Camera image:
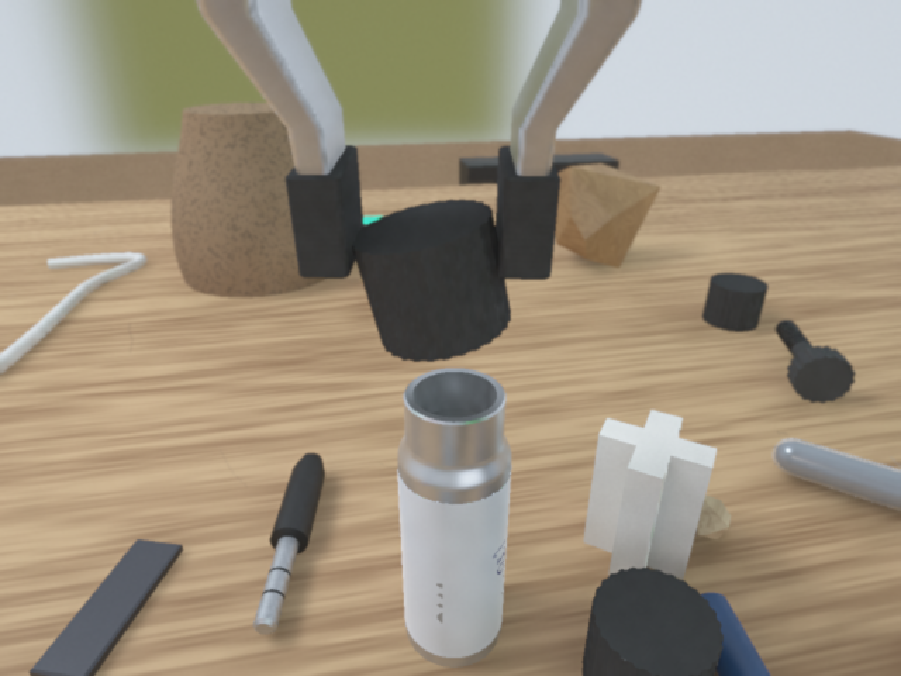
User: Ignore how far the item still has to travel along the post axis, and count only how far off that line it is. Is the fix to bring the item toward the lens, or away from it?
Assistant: Toward the lens, 8 mm.
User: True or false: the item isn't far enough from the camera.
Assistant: False
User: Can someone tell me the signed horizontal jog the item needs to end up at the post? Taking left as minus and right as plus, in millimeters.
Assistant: +2 mm
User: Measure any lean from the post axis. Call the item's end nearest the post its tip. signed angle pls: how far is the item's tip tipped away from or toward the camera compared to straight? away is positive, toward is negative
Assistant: +2°
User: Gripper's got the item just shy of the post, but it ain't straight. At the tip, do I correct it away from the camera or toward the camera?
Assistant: Toward
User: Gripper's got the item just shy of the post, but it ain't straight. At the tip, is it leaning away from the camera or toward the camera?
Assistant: Away
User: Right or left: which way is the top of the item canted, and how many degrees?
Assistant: Left, 12 degrees
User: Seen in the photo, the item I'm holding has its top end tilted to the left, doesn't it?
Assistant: Yes
